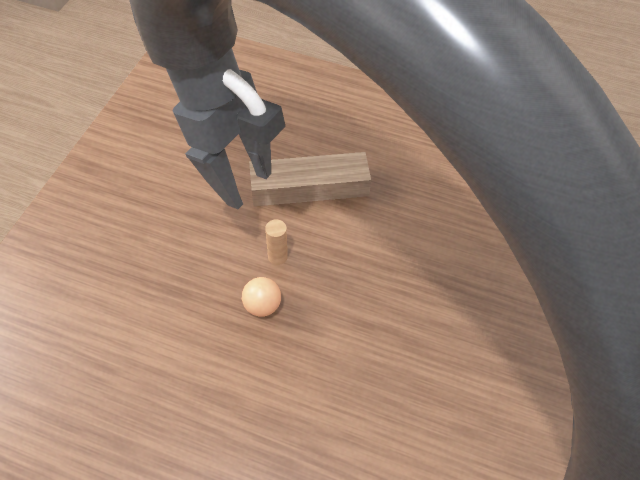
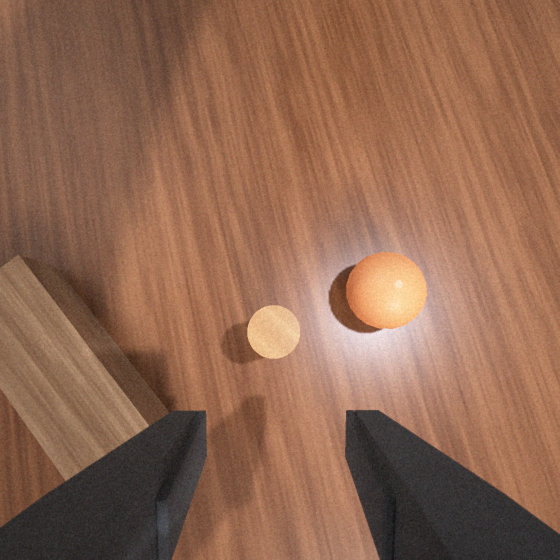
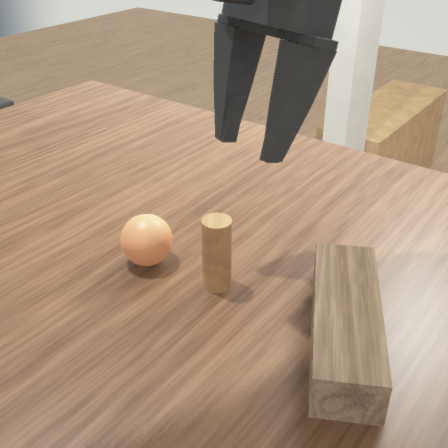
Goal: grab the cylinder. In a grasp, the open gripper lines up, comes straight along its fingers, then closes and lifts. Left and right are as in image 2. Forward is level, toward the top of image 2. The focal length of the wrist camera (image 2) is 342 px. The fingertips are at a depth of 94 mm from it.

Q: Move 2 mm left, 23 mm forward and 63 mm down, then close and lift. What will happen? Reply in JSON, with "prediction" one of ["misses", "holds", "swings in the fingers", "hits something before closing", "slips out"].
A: {"prediction": "holds"}

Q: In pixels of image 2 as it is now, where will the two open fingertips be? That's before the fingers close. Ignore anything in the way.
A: [231, 346] and [313, 346]

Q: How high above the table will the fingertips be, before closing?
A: 40 mm
